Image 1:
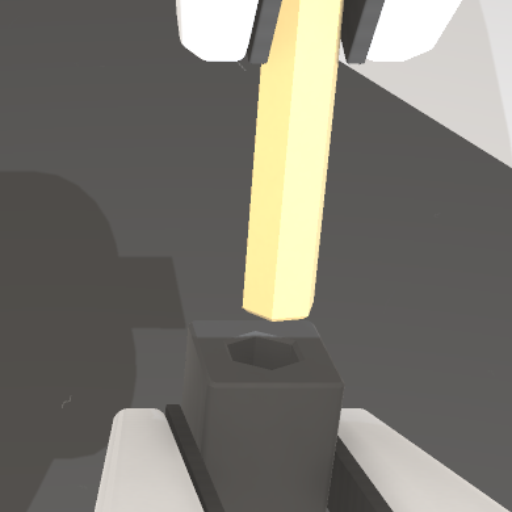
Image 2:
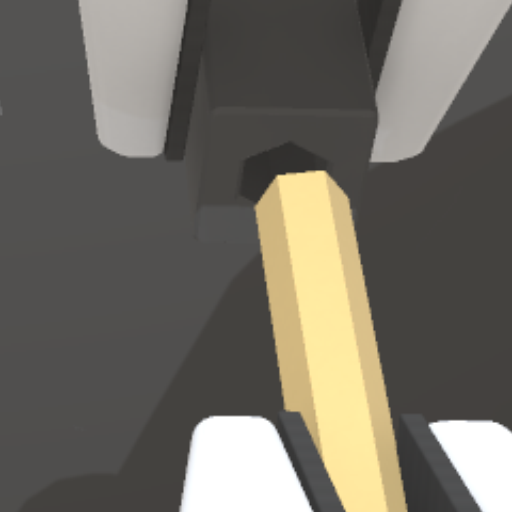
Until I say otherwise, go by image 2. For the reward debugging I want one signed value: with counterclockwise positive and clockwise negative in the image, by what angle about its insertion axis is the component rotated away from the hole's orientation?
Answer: -21°

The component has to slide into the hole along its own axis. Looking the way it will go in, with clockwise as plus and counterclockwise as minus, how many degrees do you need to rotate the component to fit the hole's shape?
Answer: -21°

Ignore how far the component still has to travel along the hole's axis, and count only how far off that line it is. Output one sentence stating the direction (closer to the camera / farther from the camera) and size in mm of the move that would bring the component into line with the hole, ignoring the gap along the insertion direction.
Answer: Move it 4.2 mm farther from the camera.

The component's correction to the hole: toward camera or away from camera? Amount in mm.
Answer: Away from camera, 4.2 mm.

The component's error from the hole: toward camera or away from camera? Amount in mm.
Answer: Toward camera, 4.2 mm.

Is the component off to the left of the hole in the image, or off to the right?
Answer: It's off to the right.

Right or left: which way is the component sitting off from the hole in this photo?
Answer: right
